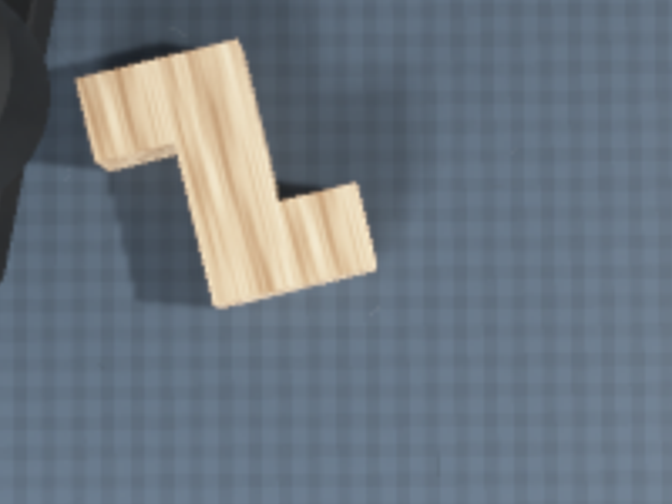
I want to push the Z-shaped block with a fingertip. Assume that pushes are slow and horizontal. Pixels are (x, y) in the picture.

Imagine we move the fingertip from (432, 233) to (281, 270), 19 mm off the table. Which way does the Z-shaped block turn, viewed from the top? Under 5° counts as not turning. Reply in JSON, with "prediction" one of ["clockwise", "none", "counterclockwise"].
{"prediction": "clockwise"}
